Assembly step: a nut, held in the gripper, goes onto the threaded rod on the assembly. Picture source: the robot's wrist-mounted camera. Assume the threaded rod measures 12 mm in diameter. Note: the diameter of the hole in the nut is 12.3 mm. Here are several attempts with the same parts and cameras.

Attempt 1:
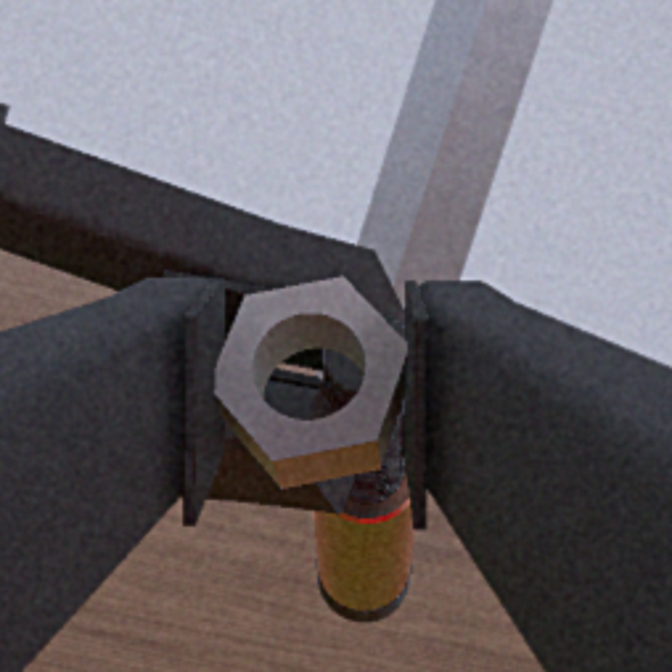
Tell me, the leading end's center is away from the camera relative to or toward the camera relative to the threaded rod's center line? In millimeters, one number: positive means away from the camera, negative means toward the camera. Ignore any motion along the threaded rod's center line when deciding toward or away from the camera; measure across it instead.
-10

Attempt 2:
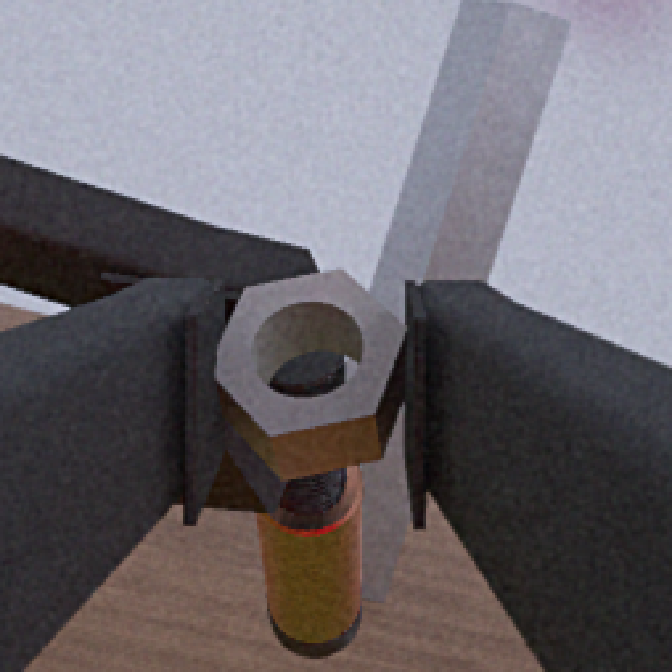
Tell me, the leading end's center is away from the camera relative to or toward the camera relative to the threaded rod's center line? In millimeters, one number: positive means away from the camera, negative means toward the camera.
-12

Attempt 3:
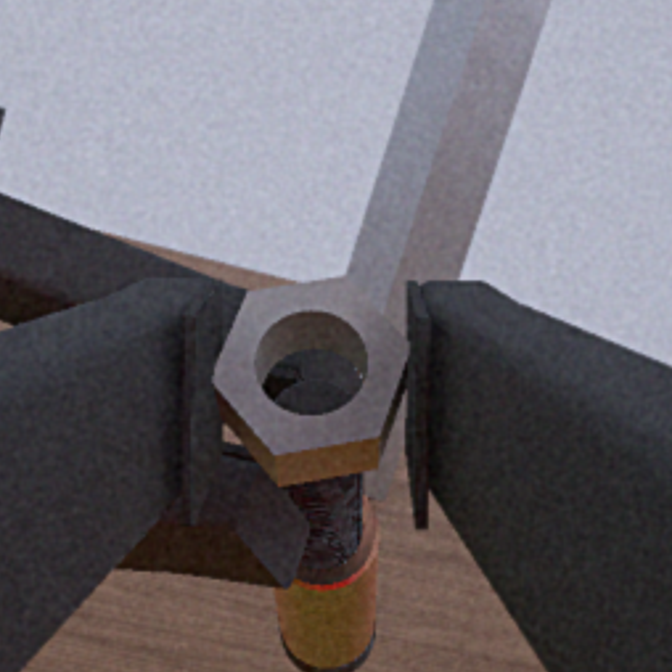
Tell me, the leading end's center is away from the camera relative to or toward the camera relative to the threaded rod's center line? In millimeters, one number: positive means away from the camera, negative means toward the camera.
0

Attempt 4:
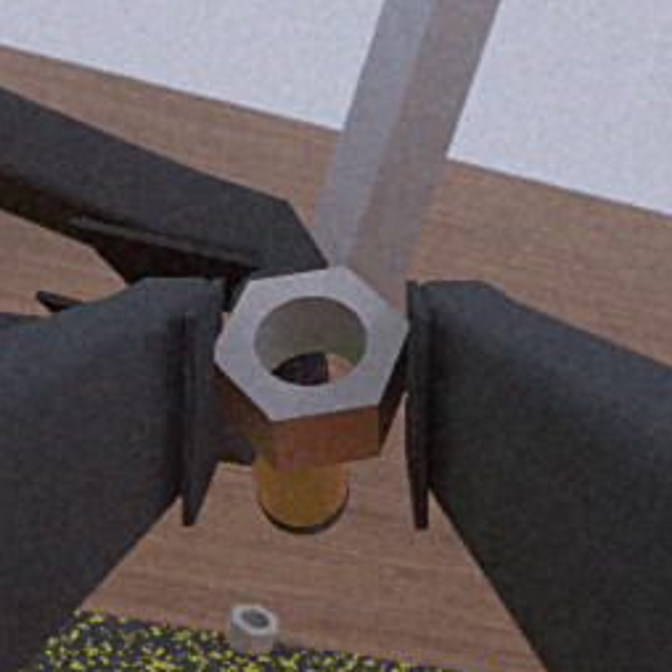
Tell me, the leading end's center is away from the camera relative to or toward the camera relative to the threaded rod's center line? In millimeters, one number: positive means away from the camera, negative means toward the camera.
-12
